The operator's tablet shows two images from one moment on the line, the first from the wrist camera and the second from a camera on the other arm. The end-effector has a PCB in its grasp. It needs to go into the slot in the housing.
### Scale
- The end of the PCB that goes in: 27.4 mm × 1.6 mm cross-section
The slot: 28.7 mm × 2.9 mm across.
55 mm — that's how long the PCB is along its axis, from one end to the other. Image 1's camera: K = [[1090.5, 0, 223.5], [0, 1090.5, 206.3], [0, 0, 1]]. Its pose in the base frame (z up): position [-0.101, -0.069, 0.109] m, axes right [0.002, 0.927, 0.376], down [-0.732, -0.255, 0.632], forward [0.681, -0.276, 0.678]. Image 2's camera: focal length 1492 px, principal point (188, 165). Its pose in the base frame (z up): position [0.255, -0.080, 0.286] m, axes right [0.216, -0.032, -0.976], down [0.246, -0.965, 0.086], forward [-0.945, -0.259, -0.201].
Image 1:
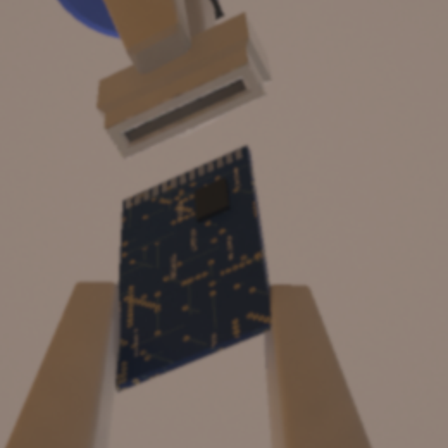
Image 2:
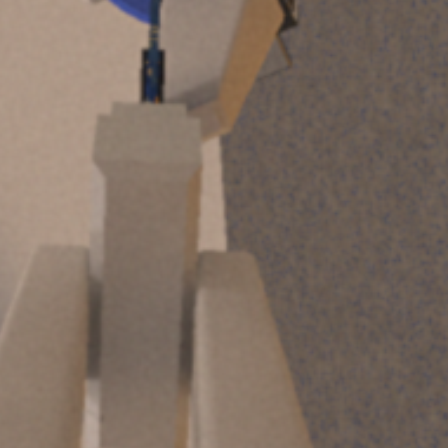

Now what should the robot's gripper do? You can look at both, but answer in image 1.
It's lined up and straight, so slide it straight in.

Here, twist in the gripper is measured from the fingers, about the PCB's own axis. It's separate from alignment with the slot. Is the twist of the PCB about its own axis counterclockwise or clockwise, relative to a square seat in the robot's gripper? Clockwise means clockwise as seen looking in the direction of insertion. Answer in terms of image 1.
Counterclockwise

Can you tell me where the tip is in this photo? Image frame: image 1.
(185, 175)

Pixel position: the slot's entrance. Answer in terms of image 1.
(184, 112)

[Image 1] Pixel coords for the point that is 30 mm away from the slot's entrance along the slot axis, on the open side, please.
(187, 185)

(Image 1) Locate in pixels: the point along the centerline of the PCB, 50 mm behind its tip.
(192, 339)

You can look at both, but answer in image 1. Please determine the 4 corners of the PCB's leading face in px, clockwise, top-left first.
(122, 199), (247, 144), (250, 150), (126, 205)

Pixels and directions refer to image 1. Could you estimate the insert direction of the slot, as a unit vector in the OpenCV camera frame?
[-0.05, -0.54, 0.84]

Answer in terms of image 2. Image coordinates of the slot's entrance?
(144, 229)

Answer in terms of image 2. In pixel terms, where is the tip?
(149, 151)

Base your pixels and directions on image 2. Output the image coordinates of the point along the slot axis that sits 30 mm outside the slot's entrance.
(147, 141)

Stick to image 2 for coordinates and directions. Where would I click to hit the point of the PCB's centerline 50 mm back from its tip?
(153, 41)

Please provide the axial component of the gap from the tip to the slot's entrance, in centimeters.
2.7 cm

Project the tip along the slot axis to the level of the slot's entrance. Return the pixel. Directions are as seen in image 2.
(147, 230)

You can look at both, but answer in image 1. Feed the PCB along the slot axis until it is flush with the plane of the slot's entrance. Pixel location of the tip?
(183, 111)
